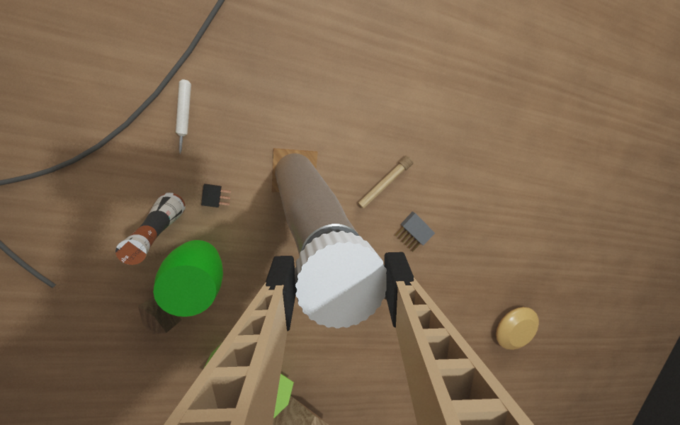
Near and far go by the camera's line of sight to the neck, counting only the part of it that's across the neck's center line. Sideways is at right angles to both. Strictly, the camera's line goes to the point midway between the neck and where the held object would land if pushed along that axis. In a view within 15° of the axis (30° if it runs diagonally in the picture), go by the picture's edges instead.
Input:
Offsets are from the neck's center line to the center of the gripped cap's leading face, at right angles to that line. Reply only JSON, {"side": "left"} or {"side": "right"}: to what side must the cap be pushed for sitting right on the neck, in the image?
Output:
{"side": "right"}
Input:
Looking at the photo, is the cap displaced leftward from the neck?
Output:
Yes
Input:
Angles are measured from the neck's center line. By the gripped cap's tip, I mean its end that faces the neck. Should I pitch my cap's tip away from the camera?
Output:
No.
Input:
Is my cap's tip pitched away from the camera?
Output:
Yes.
